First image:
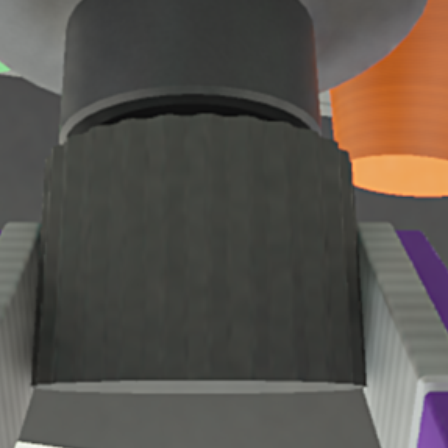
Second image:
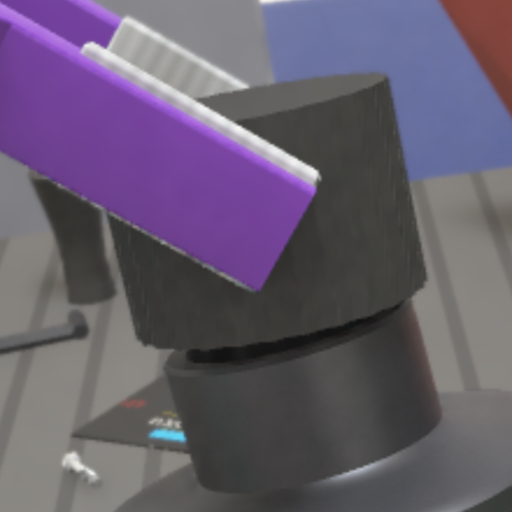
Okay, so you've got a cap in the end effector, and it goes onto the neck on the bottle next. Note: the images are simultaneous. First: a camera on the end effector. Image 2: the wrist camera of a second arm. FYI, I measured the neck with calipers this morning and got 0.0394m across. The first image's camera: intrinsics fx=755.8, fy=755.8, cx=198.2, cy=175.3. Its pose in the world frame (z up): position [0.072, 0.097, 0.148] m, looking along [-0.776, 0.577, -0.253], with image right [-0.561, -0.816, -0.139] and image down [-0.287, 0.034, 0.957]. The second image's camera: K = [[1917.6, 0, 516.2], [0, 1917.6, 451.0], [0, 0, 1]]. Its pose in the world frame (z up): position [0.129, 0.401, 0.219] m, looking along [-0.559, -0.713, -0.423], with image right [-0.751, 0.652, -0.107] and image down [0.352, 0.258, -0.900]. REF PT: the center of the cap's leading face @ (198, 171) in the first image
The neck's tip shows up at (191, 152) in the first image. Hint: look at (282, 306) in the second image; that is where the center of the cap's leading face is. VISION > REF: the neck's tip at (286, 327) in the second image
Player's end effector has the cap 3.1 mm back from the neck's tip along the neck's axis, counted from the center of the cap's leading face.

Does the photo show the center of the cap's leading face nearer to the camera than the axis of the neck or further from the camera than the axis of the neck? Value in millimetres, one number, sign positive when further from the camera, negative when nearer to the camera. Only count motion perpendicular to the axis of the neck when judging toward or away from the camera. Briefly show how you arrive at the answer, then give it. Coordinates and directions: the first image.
The first image: leading end at (198, 171), neck at (191, 152)
The second image: leading end at (282, 306), neck at (286, 327)
Let g be the gap along the axis, d the offset away from the first image's camera, and s the offset to the right in the first image
s ≈ 1.1 mm
In the first image it looks 2.9 mm out along the axis: 0.92 g + 0.4 d = 2.9
In the second image it looks 0.3 mm across the axis (right is positive): 1.0 d + 0.08 s = 0.3
Solving: g = 3.1 mm, d = 0.2 mm
Answer: 0.2
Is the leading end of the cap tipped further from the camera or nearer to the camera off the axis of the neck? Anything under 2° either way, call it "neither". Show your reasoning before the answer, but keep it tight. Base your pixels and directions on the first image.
If it were straight, the cap would be seen about 68° from end-on
It's seen about 72° from end-on
Its tail end leans 72 - 68 = 4° further from the camera, so its leading end points nearer to the camera
Answer: Nearer
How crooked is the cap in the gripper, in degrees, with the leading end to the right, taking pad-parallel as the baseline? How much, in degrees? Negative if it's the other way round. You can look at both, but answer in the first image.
0
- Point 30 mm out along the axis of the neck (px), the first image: (192, 354)
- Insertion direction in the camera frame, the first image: [-0.01, -0.93, 0.37]
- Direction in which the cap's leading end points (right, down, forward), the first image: [0.00, -0.95, 0.31]
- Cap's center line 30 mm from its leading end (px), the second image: (240, 112)
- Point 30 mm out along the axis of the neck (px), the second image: (231, 136)
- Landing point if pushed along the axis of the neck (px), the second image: (288, 325)
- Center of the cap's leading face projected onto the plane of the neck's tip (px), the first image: (198, 152)
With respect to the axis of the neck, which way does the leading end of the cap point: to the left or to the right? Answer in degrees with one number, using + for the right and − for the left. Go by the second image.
-4
